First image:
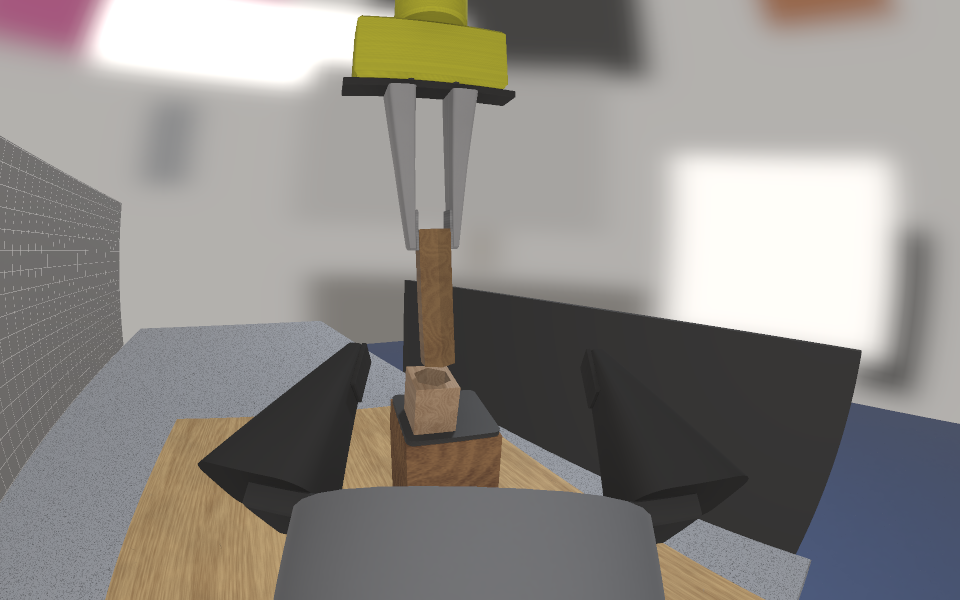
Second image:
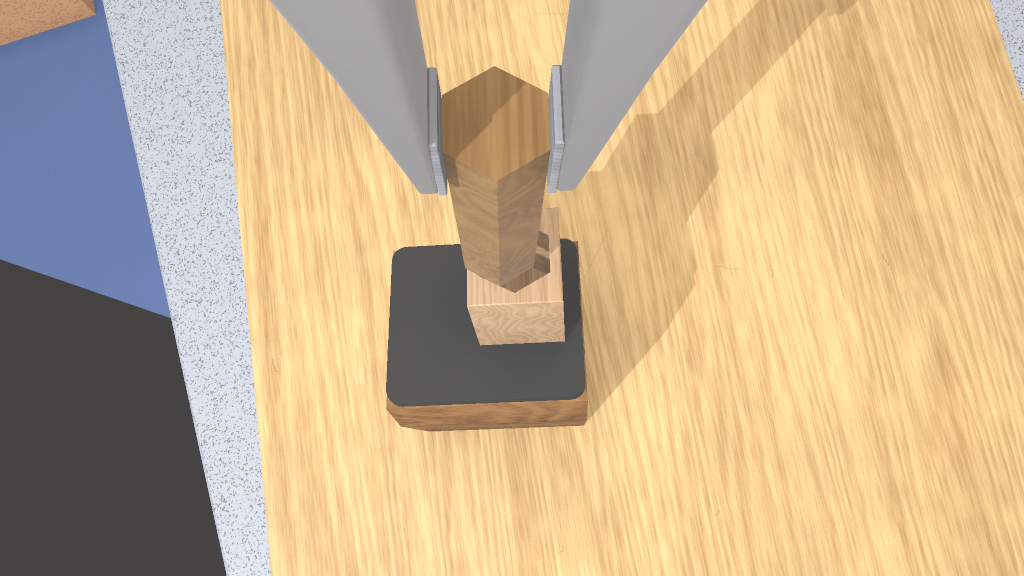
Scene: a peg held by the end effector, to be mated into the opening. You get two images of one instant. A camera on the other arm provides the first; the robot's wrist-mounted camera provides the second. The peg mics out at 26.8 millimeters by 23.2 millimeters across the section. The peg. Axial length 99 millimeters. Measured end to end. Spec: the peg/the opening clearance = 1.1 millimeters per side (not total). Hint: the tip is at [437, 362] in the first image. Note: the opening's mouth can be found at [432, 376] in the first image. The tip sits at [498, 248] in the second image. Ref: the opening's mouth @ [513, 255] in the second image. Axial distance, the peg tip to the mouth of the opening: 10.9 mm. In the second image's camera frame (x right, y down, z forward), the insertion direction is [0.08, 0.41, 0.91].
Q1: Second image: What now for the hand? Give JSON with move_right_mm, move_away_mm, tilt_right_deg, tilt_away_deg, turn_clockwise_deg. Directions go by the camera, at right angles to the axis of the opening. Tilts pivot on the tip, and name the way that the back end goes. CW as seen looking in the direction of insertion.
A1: {"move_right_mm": 4.6, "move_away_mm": 1.8, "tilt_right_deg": -3, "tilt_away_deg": 12, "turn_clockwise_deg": 0}
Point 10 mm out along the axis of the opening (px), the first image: [433, 365]
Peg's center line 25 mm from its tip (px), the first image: [436, 330]
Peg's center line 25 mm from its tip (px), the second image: [498, 226]
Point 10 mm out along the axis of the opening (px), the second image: [511, 242]
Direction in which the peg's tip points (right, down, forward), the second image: [-0.01, 0.23, 0.97]
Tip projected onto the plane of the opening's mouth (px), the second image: [501, 262]
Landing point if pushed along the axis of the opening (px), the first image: [436, 374]
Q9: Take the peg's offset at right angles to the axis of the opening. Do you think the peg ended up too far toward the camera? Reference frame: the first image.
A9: No
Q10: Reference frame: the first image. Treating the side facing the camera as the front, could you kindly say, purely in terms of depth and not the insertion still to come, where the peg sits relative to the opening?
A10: Behind it
